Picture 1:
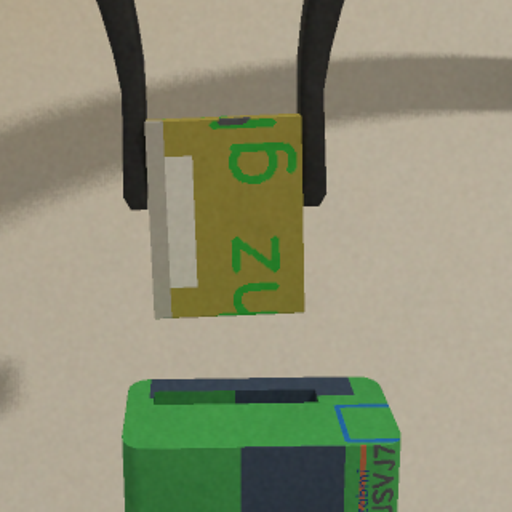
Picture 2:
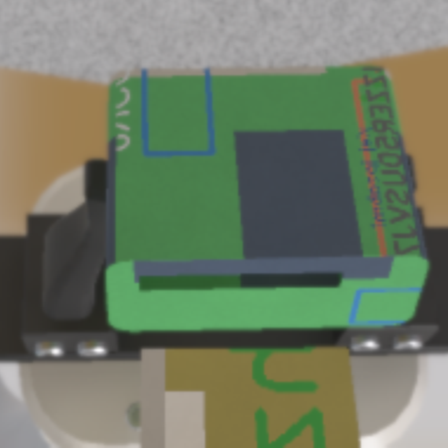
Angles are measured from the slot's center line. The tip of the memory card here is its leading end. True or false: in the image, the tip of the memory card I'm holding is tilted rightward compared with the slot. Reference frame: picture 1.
True
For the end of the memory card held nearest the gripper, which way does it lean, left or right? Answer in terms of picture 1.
left
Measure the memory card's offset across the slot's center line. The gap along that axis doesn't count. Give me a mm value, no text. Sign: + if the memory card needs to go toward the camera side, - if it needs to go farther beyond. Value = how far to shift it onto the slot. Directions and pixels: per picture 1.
5.3
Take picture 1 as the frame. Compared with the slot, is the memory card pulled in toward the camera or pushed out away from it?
Pushed out
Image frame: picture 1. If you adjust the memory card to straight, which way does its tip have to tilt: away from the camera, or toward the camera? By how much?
Away from the camera, 3 degrees
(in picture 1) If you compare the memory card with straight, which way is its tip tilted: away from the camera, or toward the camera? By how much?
Toward the camera, 3 degrees
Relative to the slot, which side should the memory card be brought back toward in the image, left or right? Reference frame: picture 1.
Right
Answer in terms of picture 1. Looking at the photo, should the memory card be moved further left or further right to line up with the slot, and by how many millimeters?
Further right, 0.9 mm
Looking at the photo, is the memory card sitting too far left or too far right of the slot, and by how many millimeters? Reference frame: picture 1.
Too far left, 0.9 mm
